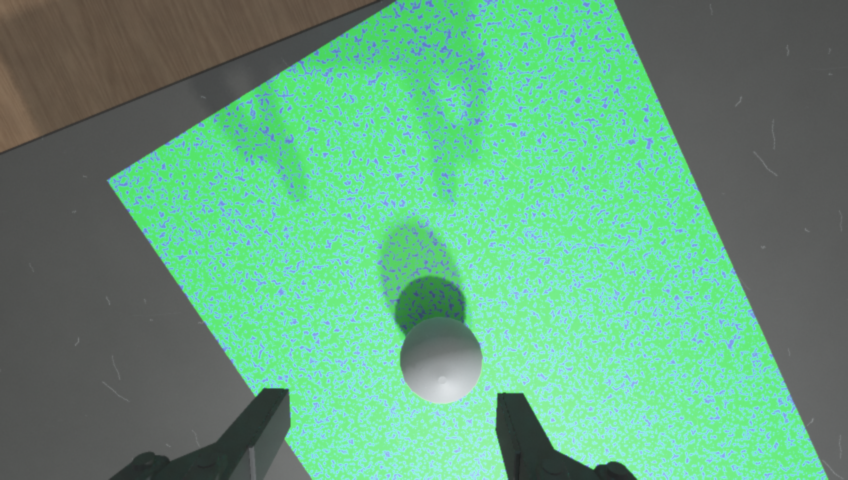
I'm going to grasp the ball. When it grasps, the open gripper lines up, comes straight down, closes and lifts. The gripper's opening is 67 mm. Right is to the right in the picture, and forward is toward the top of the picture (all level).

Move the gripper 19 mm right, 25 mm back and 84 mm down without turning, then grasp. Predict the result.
It's held firmly, and lifts cleanly.
